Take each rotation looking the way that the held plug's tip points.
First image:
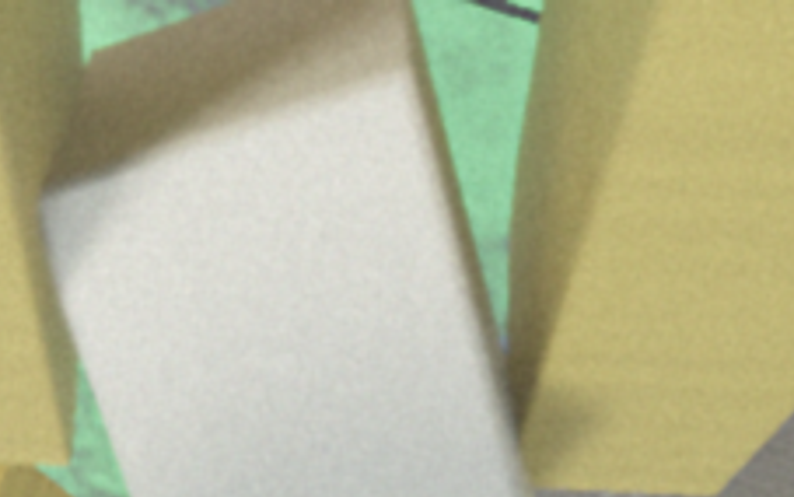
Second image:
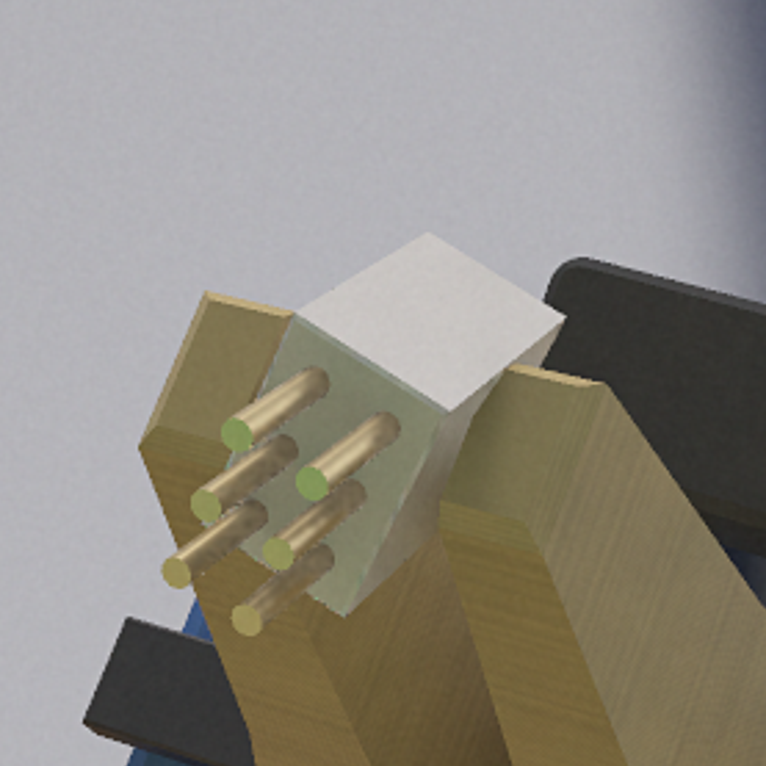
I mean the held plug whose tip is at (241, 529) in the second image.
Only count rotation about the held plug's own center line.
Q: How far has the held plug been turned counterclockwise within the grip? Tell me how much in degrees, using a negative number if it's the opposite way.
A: 20
